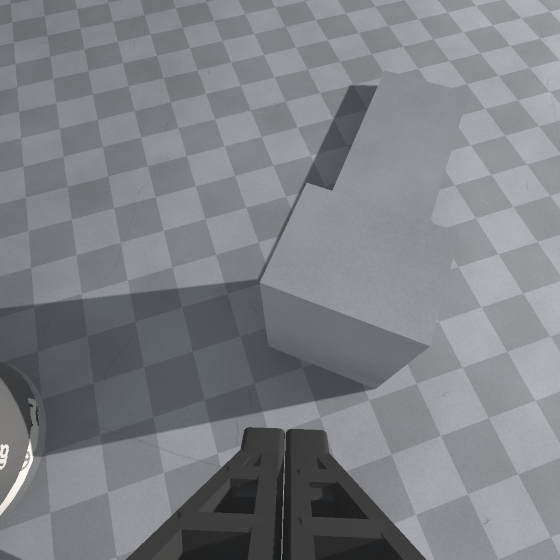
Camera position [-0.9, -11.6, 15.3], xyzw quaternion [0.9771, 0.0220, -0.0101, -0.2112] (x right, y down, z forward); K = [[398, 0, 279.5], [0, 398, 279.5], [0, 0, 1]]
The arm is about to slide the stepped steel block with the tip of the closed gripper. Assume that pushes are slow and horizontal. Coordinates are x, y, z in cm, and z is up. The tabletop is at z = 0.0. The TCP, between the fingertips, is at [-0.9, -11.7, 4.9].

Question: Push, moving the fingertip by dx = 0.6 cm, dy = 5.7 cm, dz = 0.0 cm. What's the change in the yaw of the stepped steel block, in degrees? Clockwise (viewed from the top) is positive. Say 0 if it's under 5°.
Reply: 7
